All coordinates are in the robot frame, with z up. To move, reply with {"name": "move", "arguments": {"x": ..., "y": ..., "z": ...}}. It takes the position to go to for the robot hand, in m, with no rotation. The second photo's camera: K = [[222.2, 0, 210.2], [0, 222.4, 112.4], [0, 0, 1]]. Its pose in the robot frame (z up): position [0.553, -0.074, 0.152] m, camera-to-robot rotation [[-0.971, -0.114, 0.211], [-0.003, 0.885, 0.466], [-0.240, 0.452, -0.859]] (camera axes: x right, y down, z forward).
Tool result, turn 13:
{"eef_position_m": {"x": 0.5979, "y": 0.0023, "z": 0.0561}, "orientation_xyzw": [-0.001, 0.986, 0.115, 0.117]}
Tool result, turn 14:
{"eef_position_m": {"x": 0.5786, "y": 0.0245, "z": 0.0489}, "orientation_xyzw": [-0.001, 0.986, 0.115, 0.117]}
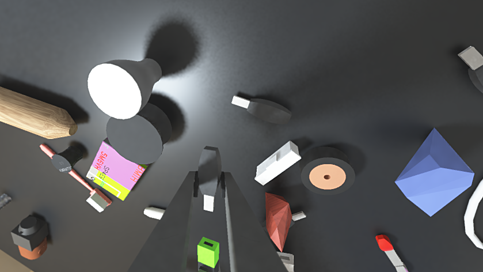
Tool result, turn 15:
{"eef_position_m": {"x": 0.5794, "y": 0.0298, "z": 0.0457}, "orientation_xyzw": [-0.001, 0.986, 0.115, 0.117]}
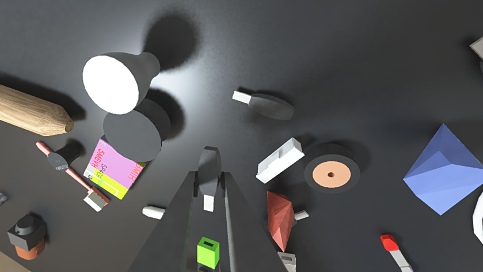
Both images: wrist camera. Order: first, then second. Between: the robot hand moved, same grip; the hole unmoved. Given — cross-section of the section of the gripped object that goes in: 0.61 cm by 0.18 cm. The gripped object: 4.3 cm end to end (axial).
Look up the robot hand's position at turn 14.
{"x": 0.5786, "y": 0.0245, "z": 0.0489}
